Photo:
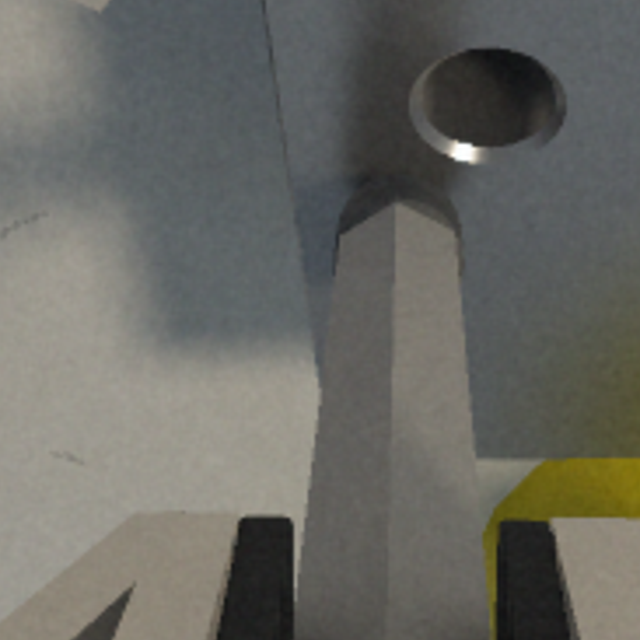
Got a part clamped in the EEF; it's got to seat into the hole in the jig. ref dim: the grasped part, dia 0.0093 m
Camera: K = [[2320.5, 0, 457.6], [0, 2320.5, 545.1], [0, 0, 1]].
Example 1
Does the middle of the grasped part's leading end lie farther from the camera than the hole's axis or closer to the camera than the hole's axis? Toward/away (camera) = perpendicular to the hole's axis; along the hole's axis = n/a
Farther
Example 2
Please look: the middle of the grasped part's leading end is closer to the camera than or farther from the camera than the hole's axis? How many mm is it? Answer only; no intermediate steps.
11 mm farther
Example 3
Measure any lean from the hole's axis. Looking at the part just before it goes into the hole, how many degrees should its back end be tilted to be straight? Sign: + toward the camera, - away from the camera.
-34.6°
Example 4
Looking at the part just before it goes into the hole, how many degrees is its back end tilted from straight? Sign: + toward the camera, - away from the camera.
+34.6°
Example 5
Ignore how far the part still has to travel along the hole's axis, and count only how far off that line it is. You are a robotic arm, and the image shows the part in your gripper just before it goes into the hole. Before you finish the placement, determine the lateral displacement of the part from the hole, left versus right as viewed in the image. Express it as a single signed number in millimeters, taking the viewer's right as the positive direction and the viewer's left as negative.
-6 mm
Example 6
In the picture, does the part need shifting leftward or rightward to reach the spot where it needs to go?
It needs shifting rightward.
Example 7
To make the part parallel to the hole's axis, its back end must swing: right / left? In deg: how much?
1.1° left
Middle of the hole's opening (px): (487, 107)
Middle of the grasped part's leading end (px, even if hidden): (399, 232)
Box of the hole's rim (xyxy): [420, 56, 555, 155]
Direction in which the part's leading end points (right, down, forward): [-0.02, -0.34, 0.94]
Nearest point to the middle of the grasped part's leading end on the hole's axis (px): (487, 129)
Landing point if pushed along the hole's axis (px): (400, 211)
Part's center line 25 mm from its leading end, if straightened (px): (390, 502)
